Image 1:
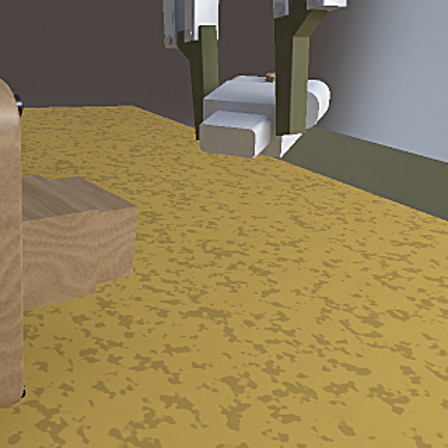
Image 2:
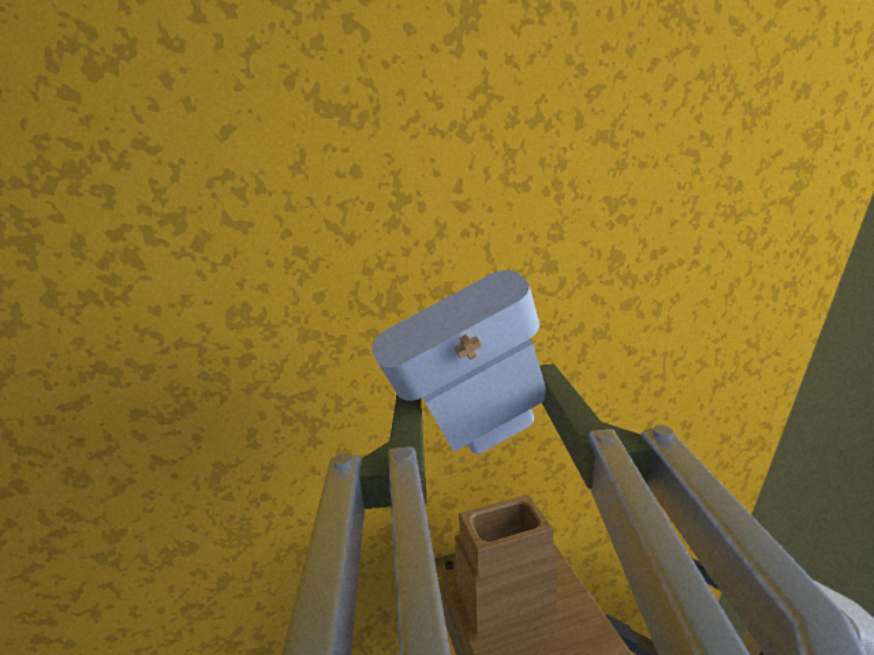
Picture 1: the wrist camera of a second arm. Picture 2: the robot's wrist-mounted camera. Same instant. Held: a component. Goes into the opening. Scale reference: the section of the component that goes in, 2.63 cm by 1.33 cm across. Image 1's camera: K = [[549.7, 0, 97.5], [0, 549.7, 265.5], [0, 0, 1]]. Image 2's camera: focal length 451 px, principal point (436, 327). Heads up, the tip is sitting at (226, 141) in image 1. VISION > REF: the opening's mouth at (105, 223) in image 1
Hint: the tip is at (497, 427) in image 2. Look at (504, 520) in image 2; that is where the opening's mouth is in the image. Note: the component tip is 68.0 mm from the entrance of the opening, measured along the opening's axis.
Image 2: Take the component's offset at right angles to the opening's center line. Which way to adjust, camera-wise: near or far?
Far.
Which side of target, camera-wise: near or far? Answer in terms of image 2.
Near.
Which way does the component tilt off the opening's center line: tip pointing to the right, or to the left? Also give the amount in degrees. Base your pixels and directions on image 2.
14 degrees right
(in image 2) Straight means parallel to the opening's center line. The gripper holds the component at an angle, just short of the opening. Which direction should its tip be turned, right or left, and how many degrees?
Left, 14 degrees
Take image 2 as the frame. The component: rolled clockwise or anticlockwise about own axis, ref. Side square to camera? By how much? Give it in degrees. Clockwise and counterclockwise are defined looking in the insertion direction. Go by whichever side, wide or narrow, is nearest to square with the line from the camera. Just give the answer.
7 degrees anticlockwise
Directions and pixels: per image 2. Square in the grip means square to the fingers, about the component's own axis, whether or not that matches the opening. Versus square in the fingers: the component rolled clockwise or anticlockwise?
Anticlockwise
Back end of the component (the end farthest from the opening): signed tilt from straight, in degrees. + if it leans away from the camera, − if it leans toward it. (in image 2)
-22°
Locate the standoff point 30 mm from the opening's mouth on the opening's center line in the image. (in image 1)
(170, 211)
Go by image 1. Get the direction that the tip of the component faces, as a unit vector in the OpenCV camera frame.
[-0.57, 0.52, -0.63]
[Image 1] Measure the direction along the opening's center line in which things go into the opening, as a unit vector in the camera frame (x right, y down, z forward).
[-0.84, 0.19, -0.50]
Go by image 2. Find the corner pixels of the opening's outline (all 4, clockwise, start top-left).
(468, 515), (524, 500), (542, 524), (482, 542)
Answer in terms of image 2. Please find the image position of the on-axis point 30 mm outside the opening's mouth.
(505, 468)
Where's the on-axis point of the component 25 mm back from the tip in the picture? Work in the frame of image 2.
(479, 385)
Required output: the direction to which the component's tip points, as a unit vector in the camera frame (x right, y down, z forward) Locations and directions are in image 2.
[0.33, 0.71, 0.62]
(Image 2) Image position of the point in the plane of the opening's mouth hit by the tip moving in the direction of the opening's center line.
(498, 563)
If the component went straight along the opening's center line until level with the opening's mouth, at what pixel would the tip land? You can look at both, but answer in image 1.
(88, 155)
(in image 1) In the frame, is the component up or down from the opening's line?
It's up from the line in the frame.
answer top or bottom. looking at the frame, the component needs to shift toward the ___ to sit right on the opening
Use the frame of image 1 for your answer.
bottom
